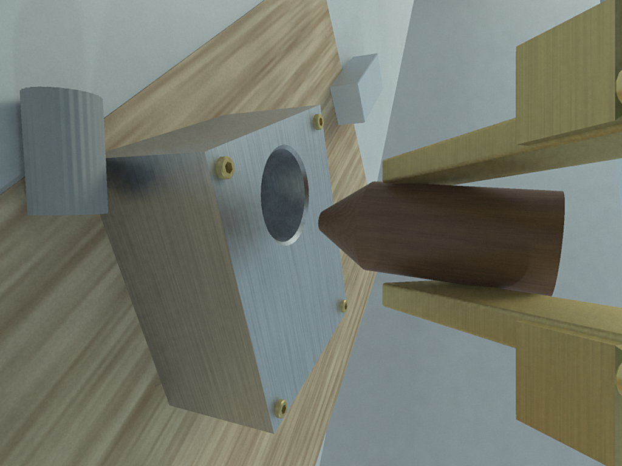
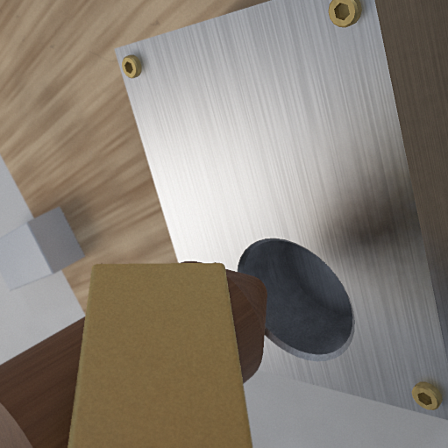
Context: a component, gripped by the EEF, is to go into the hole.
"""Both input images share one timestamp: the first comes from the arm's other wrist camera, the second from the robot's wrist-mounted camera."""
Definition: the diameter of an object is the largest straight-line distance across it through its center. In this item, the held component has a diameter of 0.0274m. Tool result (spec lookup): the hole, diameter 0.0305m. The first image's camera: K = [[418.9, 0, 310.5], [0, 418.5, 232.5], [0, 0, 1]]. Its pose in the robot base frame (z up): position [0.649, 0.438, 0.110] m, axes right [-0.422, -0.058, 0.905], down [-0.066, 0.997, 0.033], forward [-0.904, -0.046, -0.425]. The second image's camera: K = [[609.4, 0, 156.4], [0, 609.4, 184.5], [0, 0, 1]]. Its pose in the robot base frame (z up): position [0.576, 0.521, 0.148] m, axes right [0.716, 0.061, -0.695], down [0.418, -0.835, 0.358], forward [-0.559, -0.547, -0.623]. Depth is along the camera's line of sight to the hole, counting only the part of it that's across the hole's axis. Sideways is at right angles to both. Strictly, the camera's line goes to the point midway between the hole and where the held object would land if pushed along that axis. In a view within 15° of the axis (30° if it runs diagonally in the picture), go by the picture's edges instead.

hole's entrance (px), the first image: (287, 195)
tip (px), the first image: (322, 221)
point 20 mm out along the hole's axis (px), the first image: (344, 195)
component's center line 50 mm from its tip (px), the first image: (489, 237)
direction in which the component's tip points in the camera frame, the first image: [-0.90, -0.10, 0.42]
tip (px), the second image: (254, 289)
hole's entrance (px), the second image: (291, 300)
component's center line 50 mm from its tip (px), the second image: (83, 409)
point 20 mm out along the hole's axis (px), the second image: (240, 344)
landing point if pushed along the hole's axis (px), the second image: (283, 267)
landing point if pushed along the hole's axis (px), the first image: (291, 220)
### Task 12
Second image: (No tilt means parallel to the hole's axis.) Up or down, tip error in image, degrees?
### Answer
Down 1.9°
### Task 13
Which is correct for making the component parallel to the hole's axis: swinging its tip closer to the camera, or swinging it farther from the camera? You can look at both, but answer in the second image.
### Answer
closer
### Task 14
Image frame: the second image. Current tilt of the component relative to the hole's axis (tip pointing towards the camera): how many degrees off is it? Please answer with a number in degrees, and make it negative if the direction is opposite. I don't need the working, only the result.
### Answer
-3.5
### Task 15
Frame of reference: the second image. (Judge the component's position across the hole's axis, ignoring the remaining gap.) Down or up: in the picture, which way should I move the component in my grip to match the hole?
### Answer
down
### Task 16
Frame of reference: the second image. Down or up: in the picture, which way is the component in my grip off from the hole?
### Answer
up
